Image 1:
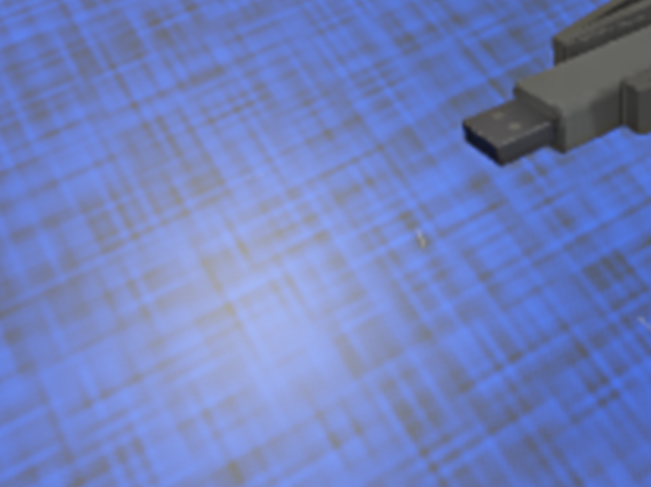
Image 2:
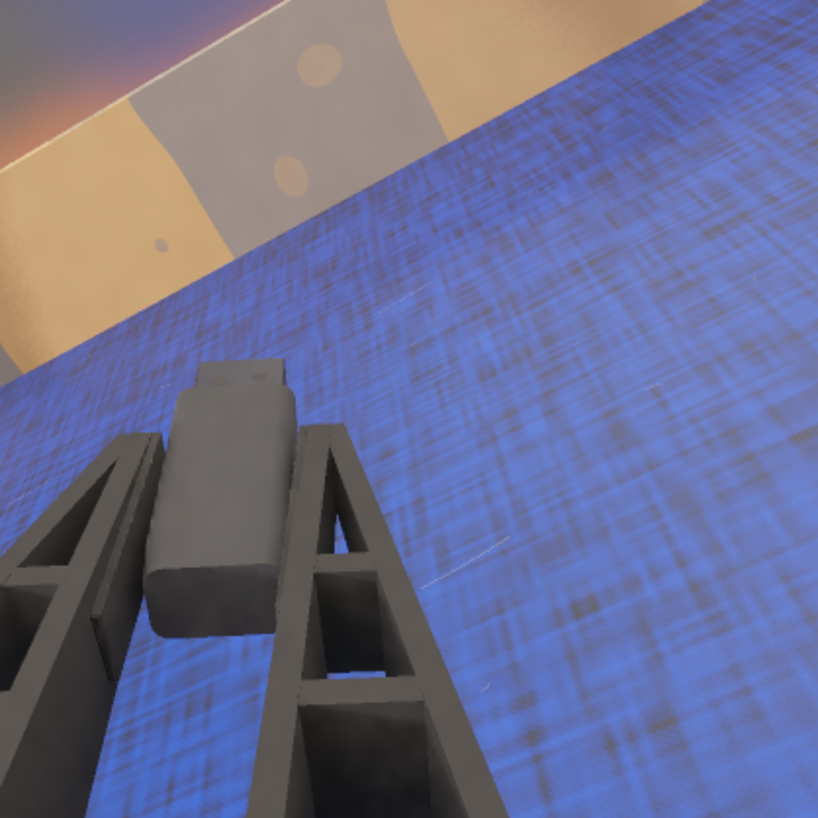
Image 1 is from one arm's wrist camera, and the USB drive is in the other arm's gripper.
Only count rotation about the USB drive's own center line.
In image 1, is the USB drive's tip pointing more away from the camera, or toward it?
toward

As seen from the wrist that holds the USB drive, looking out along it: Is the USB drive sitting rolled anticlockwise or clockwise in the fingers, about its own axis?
clockwise
